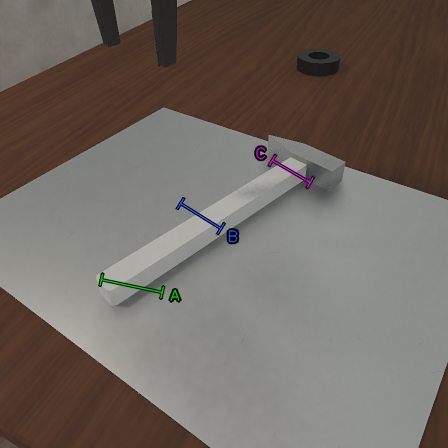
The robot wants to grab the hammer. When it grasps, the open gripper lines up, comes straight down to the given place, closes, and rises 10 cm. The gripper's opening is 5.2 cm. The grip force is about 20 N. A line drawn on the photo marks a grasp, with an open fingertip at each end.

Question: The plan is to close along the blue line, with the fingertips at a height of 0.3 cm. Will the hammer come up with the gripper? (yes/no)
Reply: no

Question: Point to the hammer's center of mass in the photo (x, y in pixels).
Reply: [296, 169]
